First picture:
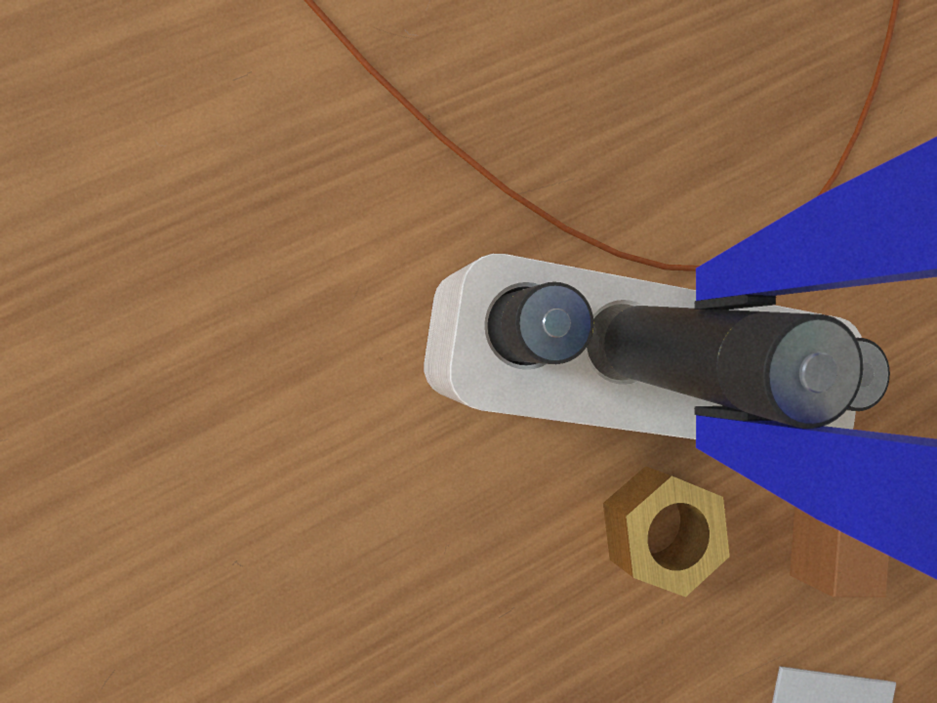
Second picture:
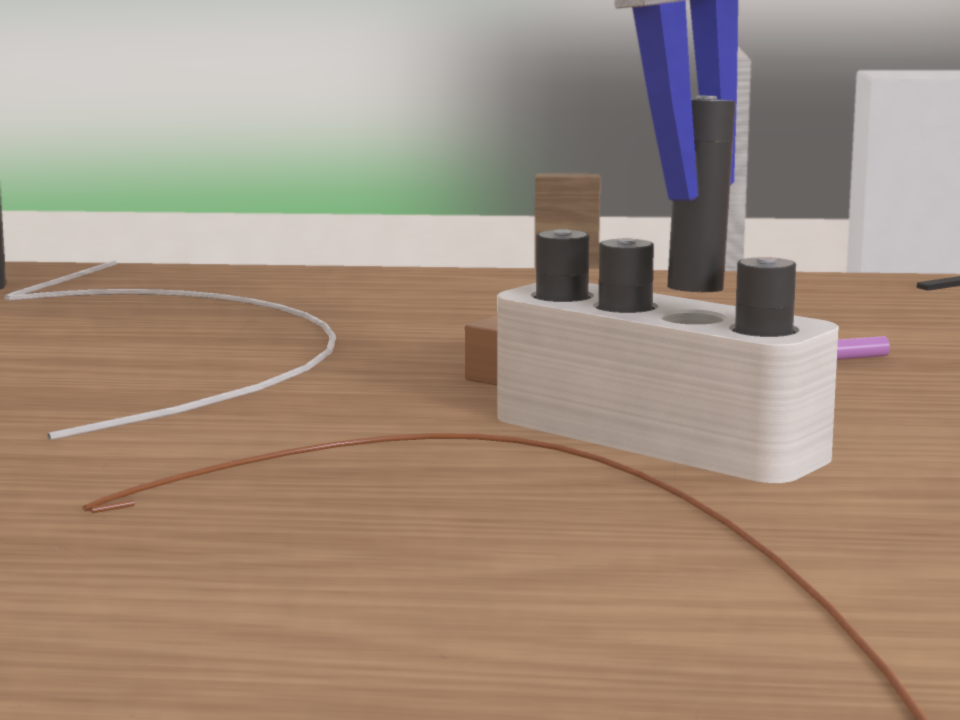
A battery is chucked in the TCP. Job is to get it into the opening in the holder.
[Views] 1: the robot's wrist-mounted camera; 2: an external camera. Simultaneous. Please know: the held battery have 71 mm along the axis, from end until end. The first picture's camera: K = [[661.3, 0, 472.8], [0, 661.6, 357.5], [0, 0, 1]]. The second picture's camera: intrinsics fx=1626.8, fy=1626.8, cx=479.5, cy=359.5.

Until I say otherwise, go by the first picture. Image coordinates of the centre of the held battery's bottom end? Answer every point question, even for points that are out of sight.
(638, 342)

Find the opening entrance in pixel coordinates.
(623, 342)

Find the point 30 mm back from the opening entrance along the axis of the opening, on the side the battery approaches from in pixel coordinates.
(675, 341)

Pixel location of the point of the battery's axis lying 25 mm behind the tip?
(684, 350)

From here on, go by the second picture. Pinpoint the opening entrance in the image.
(692, 316)

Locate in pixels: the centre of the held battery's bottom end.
(695, 288)

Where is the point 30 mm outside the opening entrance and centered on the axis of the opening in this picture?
(694, 238)

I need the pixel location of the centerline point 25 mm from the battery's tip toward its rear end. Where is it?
(699, 222)

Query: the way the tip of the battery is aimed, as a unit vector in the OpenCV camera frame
[-0.04, 0.98, 0.18]

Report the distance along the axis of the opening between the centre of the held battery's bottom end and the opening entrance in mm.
10.8 mm

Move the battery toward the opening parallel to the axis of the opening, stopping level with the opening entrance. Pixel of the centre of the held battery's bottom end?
(694, 316)

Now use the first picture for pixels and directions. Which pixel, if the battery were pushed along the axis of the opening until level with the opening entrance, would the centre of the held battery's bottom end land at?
(621, 342)

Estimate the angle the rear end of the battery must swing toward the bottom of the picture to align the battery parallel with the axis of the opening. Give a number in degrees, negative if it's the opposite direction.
-5

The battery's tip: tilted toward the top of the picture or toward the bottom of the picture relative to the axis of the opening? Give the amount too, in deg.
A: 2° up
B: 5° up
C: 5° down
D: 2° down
B

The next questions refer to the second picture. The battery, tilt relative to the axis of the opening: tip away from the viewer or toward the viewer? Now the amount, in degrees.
toward, 4°
